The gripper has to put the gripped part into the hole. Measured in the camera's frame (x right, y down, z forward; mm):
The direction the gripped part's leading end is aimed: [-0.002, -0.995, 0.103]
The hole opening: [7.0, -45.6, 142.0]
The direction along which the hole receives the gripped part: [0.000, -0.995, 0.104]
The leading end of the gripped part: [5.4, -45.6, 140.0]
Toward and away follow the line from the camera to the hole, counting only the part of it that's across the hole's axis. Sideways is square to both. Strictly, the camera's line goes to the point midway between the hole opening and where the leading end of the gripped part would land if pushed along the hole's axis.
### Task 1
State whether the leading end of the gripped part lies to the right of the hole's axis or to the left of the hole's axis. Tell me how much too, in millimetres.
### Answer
2 mm left
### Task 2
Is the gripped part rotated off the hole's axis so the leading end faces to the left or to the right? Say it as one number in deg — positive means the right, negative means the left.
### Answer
0
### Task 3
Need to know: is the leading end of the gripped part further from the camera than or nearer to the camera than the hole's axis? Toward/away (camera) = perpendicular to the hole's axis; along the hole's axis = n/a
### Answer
Nearer
